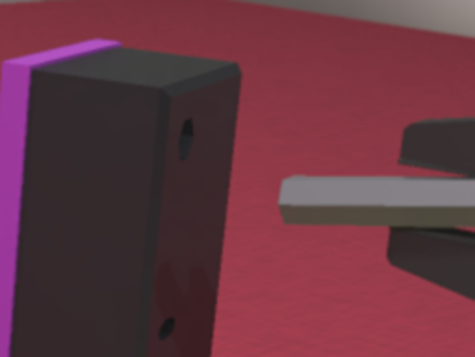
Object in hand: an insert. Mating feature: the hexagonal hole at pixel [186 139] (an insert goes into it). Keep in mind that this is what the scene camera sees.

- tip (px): (287, 200)
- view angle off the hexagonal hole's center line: 72°
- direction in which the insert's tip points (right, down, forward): [-0.85, -0.07, 0.52]
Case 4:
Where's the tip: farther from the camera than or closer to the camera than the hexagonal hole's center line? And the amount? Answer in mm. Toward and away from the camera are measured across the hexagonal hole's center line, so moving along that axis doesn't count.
closer, 29.4 mm
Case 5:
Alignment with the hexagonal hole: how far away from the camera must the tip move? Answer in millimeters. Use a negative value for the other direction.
29.4
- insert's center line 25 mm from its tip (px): (454, 201)
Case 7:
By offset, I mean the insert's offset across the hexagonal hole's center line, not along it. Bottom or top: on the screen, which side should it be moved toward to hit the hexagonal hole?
top
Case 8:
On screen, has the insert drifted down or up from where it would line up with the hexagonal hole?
Down
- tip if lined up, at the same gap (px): (343, 163)
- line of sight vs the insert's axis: 67°
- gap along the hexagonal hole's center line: 26.7 mm
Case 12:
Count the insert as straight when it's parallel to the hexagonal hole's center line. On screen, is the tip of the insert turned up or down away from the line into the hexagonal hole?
down
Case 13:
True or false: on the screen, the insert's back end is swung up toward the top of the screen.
True
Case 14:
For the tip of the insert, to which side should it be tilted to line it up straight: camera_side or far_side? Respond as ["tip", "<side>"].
["tip", "camera_side"]
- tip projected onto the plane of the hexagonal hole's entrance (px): (118, 173)
